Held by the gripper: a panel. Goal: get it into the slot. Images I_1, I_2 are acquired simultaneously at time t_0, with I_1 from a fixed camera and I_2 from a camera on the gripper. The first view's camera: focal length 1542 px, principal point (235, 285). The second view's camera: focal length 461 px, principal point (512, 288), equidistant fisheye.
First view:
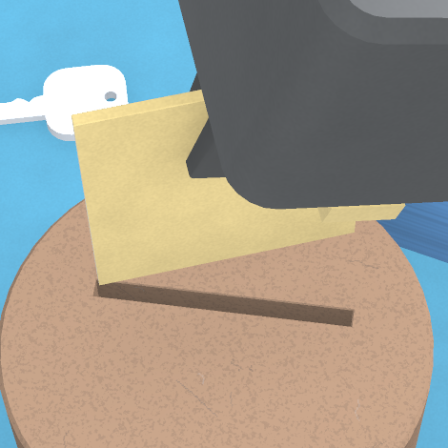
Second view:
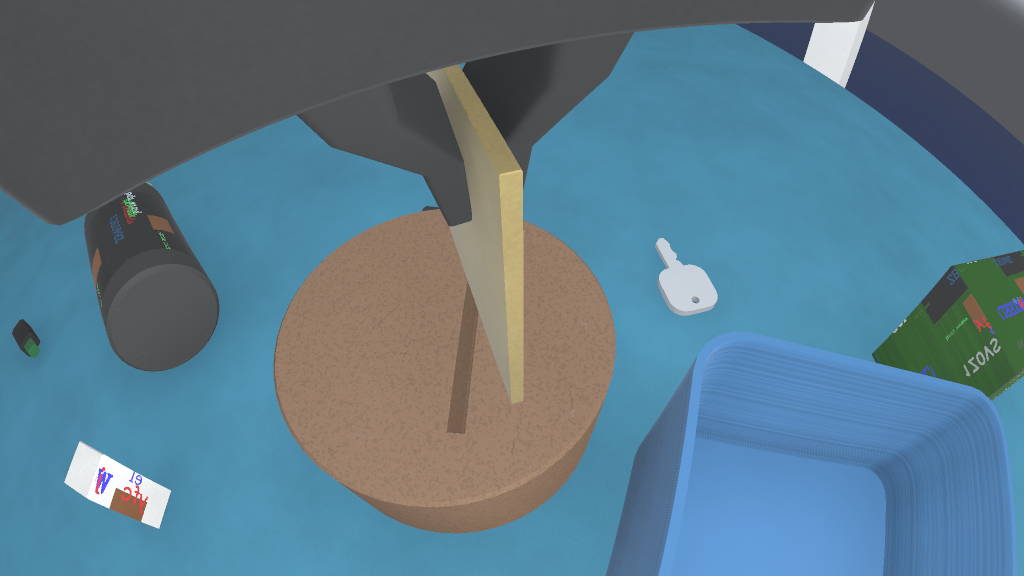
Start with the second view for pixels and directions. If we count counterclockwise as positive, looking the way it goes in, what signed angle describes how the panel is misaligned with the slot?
21.3°

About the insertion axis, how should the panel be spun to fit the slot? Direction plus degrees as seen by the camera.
CW 21.3°

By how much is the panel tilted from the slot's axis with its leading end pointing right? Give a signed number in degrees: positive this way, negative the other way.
0.0

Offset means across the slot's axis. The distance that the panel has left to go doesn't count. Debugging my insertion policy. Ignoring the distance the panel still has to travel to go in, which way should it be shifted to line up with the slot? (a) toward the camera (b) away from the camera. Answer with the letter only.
b
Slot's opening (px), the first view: (222, 302)
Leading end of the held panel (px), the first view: (226, 253)
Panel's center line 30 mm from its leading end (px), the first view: (225, 186)
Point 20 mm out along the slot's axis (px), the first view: (221, 262)
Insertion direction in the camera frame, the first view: [0.00, 0.50, 0.87]
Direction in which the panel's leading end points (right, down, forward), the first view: [0.00, 0.50, 0.87]
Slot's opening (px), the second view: (467, 329)
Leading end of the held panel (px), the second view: (480, 299)
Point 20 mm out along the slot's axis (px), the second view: (460, 288)
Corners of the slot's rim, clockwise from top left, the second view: (471, 248), (485, 249), (463, 432), (446, 431)
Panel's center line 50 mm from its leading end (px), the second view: (461, 146)
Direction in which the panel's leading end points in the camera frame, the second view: [0.02, 0.62, 0.79]
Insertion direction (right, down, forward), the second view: [0.02, 0.62, 0.79]
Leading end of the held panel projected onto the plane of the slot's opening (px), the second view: (484, 331)
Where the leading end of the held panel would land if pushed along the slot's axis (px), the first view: (227, 286)
